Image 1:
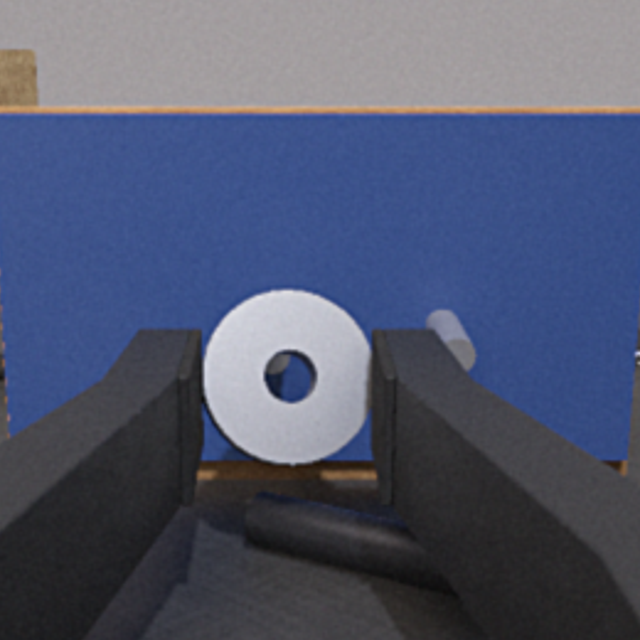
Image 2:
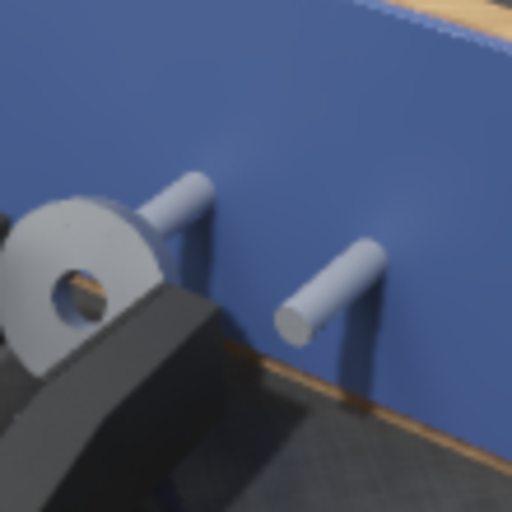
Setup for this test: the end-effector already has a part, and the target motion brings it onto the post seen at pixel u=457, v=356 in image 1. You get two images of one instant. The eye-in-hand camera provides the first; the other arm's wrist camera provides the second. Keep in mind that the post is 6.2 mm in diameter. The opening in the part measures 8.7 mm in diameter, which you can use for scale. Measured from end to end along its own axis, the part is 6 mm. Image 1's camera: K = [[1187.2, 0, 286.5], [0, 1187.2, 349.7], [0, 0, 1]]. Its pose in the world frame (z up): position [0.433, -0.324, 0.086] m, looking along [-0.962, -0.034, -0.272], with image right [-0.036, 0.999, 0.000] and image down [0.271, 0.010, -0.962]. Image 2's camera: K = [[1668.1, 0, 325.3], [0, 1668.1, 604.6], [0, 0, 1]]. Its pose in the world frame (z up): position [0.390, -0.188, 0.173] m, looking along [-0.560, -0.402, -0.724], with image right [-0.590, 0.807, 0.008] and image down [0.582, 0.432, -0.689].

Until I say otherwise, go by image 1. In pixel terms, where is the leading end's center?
[284, 380]

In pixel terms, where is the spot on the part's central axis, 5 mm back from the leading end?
[289, 376]

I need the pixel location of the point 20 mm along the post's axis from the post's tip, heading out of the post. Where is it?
[475, 392]

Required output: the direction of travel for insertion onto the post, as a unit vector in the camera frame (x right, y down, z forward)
[0.00, -0.27, 0.96]

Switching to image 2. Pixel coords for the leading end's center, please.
[97, 294]

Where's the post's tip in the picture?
[292, 326]

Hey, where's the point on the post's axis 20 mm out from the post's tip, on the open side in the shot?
[205, 402]

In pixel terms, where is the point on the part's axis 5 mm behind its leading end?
[81, 299]

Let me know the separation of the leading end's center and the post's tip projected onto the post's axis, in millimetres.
7.5 mm

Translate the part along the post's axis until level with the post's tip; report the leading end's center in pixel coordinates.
[130, 269]

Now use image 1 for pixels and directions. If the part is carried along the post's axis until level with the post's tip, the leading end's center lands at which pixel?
[284, 367]

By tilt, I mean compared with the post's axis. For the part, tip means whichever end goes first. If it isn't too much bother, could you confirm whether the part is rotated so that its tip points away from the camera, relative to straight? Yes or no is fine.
Yes

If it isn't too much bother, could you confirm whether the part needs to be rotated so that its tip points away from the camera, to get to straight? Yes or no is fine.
No

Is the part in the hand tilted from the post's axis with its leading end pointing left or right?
left

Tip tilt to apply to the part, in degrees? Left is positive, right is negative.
-16°
